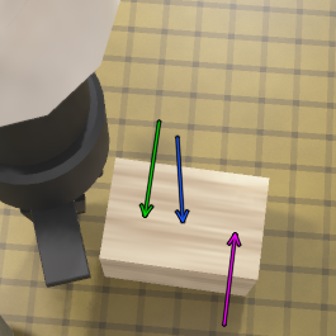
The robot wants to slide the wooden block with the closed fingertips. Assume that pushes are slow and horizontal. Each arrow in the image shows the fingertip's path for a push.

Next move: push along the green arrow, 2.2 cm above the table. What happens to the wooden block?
It slides, and turns counterclockwise by about 35° (seen from above).
